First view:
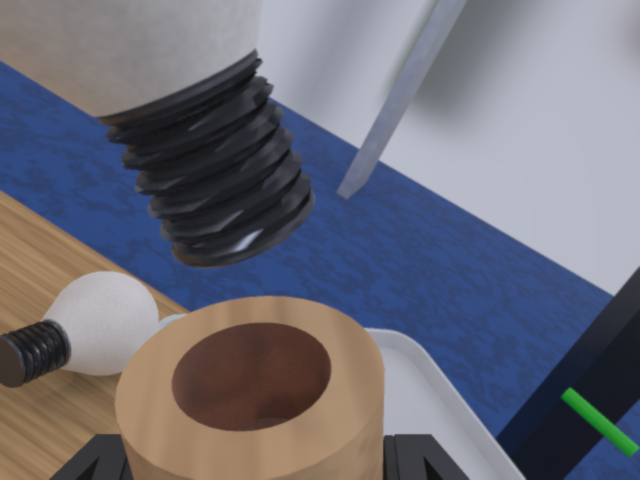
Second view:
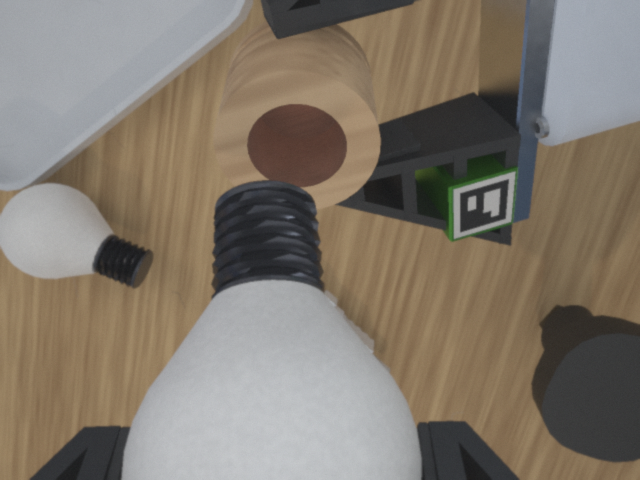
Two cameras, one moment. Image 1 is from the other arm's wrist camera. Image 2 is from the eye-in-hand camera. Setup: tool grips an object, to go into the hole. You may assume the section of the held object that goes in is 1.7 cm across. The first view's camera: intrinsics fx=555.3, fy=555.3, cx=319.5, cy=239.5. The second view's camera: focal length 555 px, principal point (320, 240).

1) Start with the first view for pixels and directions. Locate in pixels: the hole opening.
(252, 370)

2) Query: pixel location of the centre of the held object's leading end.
(246, 225)

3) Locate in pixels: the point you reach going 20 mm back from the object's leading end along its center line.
(159, 45)

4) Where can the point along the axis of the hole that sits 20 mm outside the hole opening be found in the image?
(233, 213)

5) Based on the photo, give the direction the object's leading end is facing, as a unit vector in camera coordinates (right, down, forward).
[0.34, 0.82, 0.47]

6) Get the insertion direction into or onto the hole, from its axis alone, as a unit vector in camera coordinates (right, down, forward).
[0.04, 0.88, 0.47]

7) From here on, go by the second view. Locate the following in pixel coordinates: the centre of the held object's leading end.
(265, 207)

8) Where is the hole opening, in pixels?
(297, 148)

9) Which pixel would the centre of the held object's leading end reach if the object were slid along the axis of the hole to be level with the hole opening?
(271, 150)

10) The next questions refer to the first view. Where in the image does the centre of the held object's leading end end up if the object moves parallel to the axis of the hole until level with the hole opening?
(259, 343)

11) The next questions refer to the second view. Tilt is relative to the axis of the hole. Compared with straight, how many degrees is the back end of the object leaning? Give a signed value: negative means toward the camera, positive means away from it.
+16°

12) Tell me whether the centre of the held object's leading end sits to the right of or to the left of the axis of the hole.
Left

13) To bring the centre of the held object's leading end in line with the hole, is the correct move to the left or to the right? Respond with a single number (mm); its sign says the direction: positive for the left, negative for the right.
-4.7

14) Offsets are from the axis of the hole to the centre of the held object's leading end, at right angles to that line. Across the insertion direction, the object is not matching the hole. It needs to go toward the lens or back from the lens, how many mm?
Toward the lens, 0.9 mm.

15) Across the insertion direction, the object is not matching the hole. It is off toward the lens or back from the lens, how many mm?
Back from the lens, 0.9 mm.

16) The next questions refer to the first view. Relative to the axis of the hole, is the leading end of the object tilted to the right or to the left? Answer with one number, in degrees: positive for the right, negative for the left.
17

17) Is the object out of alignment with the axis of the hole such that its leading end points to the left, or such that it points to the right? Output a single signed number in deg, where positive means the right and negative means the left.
17
